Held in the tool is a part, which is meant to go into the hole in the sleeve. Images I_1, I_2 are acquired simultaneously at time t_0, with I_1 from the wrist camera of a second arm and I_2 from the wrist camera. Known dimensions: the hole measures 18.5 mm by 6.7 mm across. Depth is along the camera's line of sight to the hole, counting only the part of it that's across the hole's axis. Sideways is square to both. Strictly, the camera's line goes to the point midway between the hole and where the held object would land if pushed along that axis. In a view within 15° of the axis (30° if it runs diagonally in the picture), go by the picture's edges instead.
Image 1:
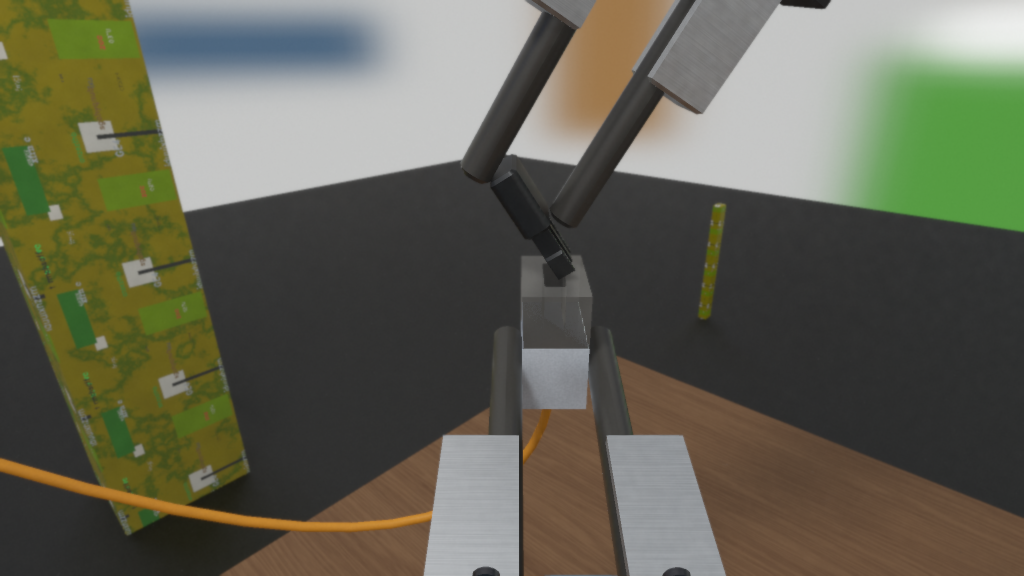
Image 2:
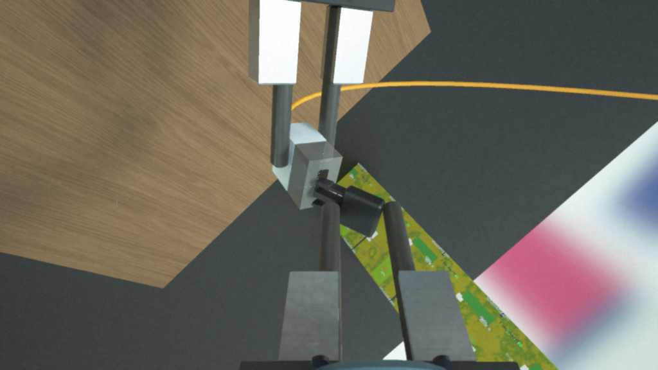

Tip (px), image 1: [564, 264]
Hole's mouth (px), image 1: [554, 274]
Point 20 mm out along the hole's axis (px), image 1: [555, 212]
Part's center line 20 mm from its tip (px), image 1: [531, 213]
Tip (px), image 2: [316, 191]
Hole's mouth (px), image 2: [320, 183]
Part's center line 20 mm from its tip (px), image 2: [349, 206]
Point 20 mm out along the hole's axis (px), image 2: [339, 206]
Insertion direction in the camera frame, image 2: [-0.49, -0.58, 0.65]
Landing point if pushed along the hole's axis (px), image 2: [314, 188]
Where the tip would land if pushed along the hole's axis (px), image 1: [564, 270]
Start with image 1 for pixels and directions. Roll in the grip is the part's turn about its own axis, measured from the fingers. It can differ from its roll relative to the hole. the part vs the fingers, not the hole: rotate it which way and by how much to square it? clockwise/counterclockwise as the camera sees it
counterclockwise, 25°
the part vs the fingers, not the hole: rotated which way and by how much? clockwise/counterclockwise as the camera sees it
clockwise, 25°
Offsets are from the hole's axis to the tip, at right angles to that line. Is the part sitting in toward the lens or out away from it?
out
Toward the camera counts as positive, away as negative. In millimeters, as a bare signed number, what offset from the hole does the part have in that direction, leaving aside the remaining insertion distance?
-3.2
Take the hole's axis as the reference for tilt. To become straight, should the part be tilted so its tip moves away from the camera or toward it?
It should be tilted so its tip moves toward the camera.
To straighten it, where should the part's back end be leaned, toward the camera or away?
It should be leaned away from the camera.
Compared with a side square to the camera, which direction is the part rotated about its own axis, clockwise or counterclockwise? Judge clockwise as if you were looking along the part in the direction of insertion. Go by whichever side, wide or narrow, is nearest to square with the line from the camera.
Clockwise
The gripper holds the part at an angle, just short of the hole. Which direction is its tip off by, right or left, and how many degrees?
Right, 32 degrees
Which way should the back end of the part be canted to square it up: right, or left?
It should be canted right.
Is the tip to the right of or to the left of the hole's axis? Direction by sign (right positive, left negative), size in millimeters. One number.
3.3
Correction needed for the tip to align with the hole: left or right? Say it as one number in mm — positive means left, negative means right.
3.3
